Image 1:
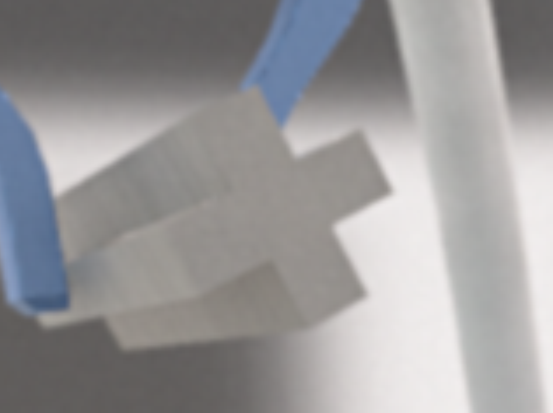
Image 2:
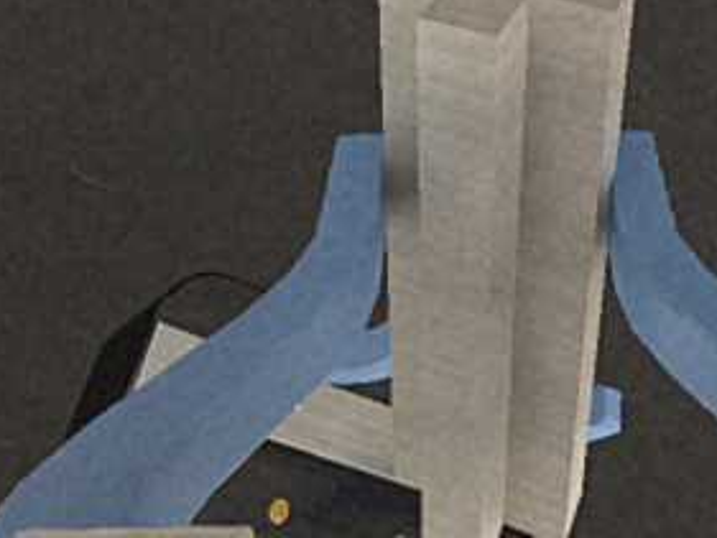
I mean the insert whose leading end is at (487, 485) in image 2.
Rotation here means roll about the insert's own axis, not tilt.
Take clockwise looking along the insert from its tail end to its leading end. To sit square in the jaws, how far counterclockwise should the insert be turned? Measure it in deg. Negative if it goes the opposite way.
22.1

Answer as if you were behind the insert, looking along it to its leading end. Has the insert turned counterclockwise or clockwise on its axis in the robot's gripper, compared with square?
Clockwise

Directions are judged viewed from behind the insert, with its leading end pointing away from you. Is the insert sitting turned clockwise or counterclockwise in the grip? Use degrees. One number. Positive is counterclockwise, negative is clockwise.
-22.1
